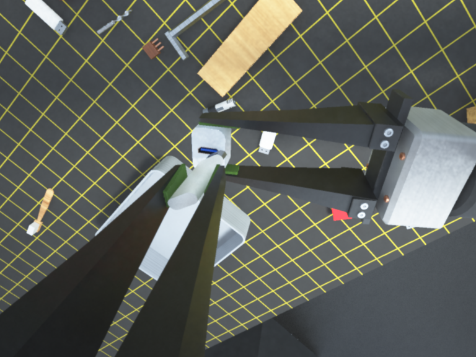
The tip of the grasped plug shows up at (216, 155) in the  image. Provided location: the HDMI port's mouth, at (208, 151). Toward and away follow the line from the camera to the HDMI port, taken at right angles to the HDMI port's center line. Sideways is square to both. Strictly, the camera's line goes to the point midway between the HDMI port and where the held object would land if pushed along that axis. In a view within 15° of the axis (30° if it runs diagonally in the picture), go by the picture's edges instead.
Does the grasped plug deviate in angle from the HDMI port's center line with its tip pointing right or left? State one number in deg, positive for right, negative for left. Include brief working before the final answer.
Tip at (216, 155)
30 mm back along its center line: (197, 181)
If it were straight, that would be at (200, 182)
The difference has a component of 3.0 px left
At about 1.84 px/mm, that's 3.0 / 1.84 = 1.6 mm
Its rear end leans asin(1.6 / 30) = 3° that way, so its tip points right
Answer: 3
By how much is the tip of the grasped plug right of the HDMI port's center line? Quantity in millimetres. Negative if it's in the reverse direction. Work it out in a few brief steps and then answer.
Tip at (216, 155), HDMI port at (208, 151)
Gap along the axis ≈ 3.3 mm
Pushed straight in, it lands at (218, 152)
Its miss has a component of 8.9 px right
Scale that way ≈ 1.53 px/mm
Offset = 8.9 / 1.53 = 5.8 mm
Answer: 5.8
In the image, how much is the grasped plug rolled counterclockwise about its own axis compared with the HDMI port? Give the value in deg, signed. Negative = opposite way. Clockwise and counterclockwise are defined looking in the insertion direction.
34
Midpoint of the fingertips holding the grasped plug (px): (202, 170)
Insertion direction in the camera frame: [0.08, -0.44, 0.89]
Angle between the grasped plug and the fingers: 7 degrees
